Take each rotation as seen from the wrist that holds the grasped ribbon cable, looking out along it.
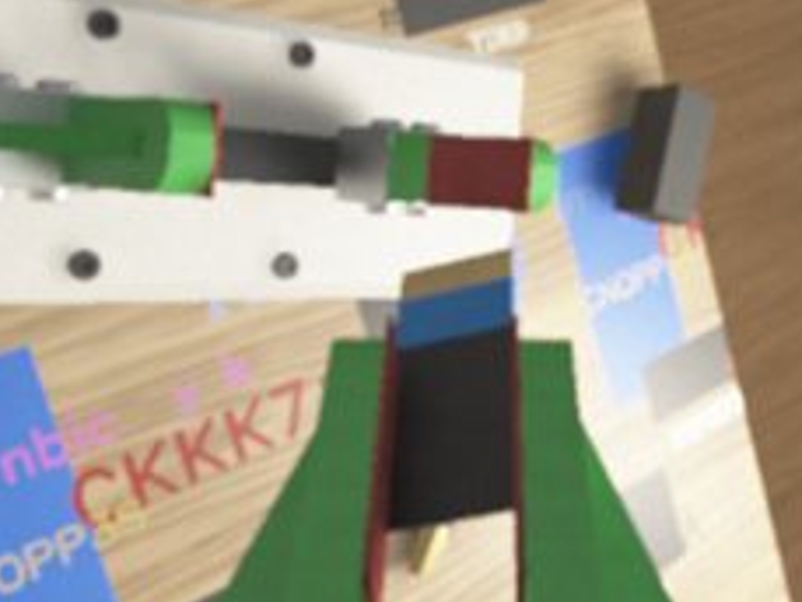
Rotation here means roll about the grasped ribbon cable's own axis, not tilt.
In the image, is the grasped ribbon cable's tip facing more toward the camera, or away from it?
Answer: away
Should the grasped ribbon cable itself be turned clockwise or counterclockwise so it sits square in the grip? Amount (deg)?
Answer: 19 degrees clockwise
